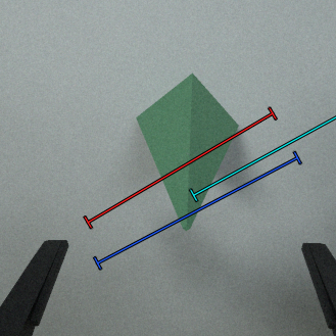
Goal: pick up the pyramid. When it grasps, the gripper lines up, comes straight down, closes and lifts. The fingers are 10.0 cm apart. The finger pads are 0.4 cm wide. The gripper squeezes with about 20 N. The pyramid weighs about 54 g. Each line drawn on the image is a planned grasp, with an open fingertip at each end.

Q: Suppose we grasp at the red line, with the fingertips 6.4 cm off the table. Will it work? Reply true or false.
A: false
